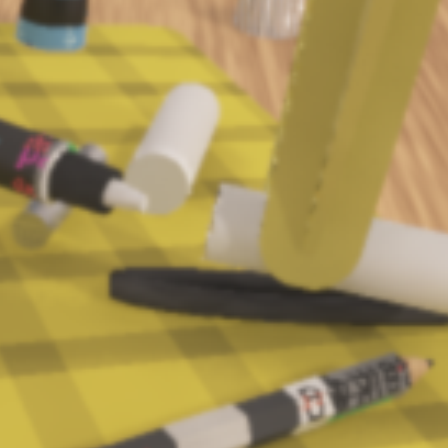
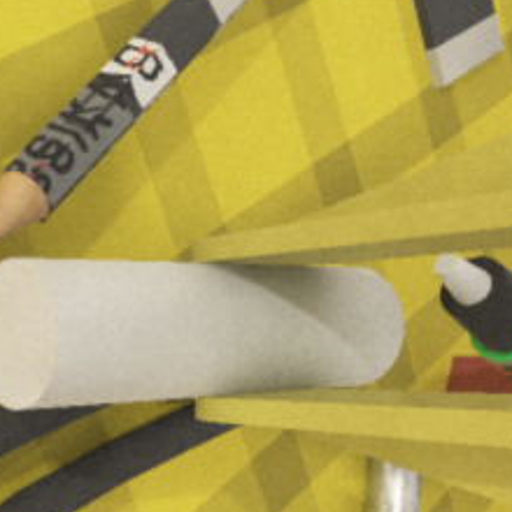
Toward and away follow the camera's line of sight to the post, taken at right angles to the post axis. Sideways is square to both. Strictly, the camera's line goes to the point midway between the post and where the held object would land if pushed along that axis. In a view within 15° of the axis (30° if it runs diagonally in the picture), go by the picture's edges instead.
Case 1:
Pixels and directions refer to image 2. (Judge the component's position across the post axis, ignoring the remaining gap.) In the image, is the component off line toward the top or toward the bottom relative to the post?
Toward the bottom

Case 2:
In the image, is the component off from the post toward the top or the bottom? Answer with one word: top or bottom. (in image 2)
bottom

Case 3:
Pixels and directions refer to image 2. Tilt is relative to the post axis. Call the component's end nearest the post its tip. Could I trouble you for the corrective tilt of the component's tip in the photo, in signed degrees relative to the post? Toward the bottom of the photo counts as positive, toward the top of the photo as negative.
+22°

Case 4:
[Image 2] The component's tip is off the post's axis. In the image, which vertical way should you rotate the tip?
Down
